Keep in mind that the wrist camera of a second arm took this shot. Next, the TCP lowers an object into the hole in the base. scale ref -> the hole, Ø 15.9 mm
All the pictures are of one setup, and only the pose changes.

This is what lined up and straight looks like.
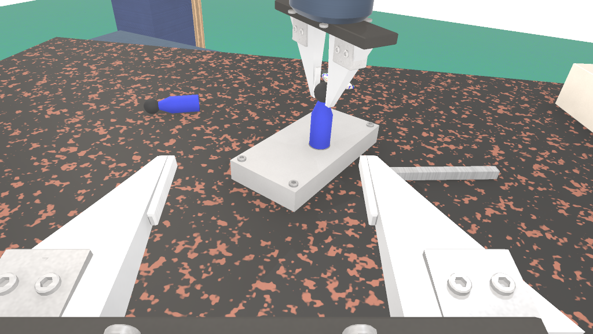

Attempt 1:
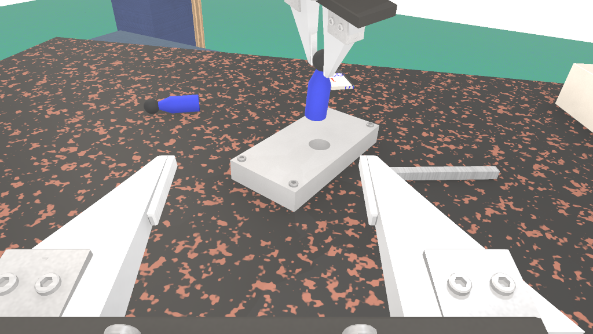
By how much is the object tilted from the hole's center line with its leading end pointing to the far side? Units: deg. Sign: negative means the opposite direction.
+4.7

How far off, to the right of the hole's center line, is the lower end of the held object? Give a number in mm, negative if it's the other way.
-4.6

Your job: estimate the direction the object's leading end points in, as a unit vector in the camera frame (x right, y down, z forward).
[-0.09, 0.77, 0.63]

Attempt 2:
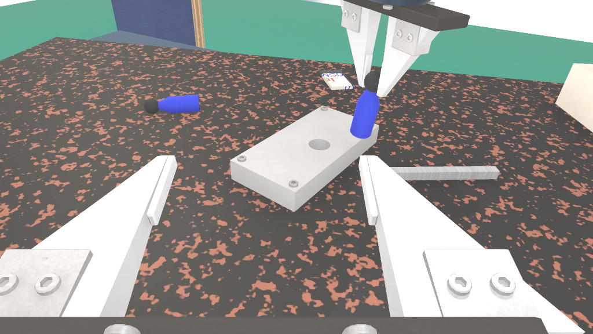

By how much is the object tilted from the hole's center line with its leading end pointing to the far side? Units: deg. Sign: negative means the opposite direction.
+6.8

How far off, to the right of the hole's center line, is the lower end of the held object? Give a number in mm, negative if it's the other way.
+28.0

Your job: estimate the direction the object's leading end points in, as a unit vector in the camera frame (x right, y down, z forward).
[-0.11, 0.74, 0.67]

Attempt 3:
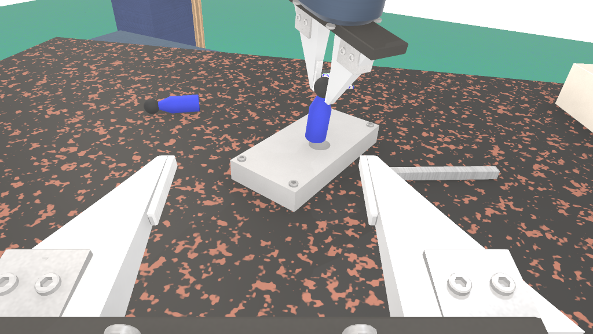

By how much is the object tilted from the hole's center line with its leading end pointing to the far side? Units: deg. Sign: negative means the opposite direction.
+7.4

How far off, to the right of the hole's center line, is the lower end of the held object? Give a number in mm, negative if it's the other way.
-3.4

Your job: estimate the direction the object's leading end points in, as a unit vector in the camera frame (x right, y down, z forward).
[-0.11, 0.74, 0.67]

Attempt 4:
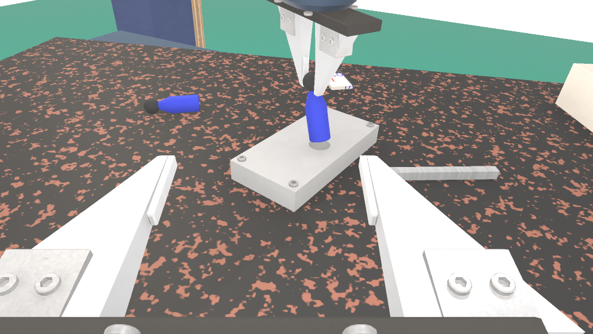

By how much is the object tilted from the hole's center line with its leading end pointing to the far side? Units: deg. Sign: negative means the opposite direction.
-13.9

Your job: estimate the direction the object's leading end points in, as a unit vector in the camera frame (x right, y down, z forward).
[0.14, 0.93, 0.33]

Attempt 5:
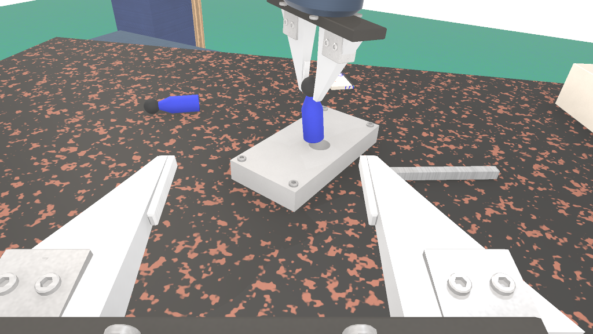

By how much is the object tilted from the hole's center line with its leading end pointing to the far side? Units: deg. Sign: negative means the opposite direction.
+2.5

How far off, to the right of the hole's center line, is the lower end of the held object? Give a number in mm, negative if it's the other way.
-4.6

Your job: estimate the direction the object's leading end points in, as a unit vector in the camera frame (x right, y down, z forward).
[0.07, 0.80, 0.59]

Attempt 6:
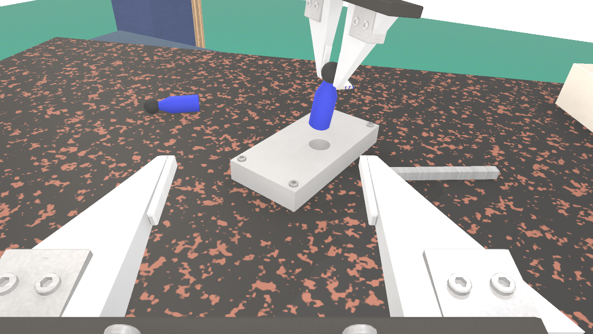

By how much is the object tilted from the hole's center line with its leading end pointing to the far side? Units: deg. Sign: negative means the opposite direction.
+6.6

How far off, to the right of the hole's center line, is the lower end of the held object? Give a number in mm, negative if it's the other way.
-1.5

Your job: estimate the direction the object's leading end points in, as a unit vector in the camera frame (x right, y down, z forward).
[-0.16, 0.74, 0.66]

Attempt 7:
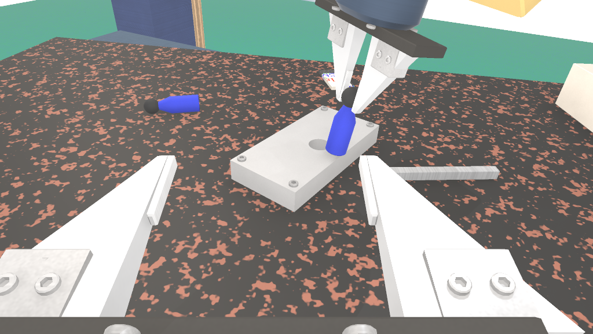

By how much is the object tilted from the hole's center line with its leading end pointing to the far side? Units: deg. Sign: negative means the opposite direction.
-2.5

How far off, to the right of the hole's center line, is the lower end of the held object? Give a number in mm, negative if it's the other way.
+11.9

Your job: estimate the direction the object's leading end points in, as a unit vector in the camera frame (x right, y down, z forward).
[-0.20, 0.82, 0.53]
